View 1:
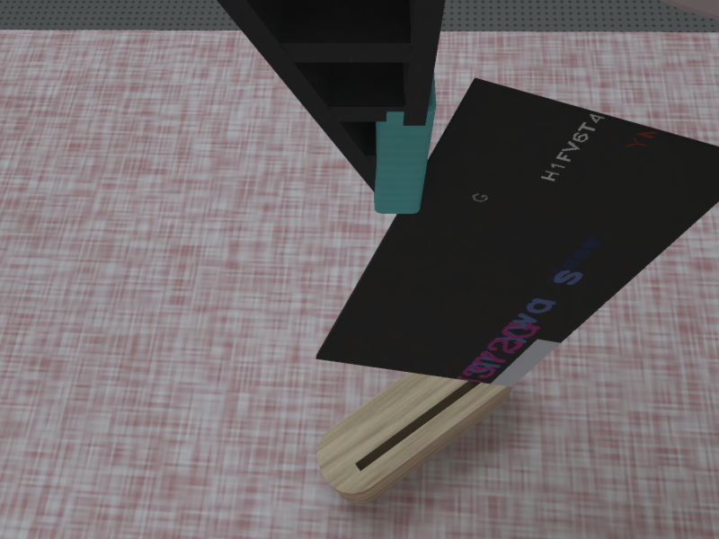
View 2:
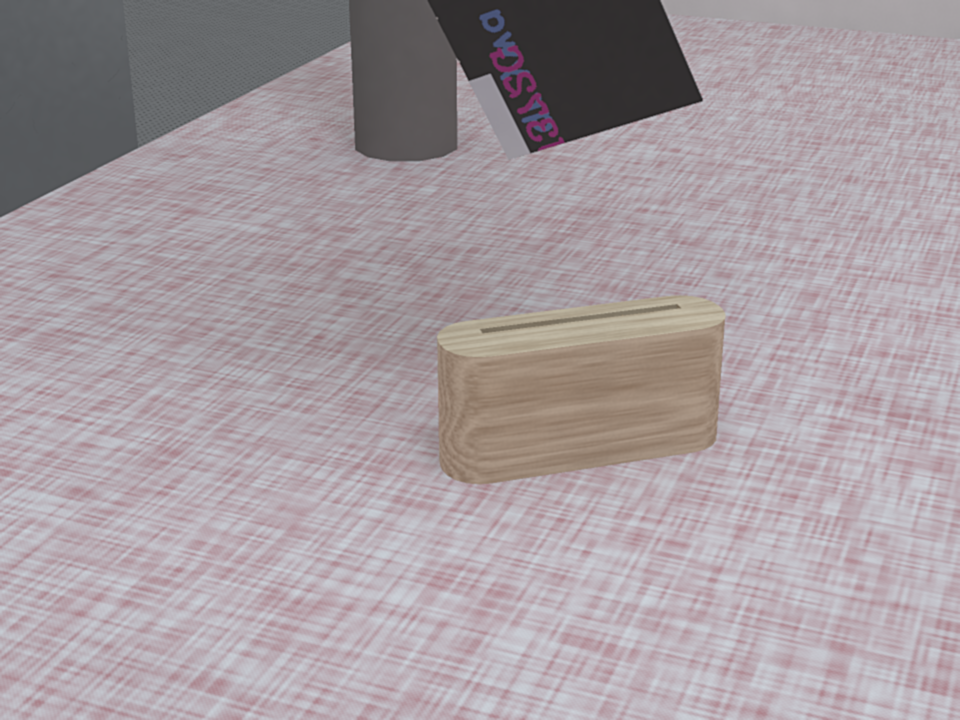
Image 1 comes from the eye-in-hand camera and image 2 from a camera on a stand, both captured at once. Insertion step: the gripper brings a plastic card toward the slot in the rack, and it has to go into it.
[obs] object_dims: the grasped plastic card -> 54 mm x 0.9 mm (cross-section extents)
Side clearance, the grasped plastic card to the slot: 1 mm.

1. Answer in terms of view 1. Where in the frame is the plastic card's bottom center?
[417, 372]
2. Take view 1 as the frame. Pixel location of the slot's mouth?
[428, 415]
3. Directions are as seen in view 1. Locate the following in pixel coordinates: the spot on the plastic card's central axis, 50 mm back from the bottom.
[515, 256]
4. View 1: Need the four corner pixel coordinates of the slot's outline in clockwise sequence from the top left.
[355, 463], [492, 363], [497, 370], [360, 471]
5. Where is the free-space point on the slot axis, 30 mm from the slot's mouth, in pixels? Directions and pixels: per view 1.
[431, 393]
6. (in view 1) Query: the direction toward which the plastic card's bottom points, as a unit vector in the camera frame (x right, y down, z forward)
[-0.32, 0.58, 0.75]
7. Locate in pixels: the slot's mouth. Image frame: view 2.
[581, 318]
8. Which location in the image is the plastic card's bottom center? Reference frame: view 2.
[603, 131]
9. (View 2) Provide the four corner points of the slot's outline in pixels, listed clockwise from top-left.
[479, 328], [677, 304], [681, 308], [482, 333]
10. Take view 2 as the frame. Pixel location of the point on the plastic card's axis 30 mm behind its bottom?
[553, 26]
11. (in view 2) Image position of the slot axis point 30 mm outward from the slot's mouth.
[584, 212]
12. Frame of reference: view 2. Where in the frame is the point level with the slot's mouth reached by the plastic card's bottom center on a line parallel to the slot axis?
[596, 320]
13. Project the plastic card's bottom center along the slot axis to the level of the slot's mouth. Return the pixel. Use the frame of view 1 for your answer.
[415, 415]
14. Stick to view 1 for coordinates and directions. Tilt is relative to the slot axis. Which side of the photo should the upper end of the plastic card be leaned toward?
The left.
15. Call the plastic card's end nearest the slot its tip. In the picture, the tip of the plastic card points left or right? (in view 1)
left
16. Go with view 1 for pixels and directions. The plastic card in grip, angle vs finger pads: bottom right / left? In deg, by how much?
left, 19°
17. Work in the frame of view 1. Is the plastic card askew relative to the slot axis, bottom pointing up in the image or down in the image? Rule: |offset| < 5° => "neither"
down
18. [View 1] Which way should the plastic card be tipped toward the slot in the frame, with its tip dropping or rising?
rising
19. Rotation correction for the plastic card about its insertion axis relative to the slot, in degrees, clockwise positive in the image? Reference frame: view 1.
-35
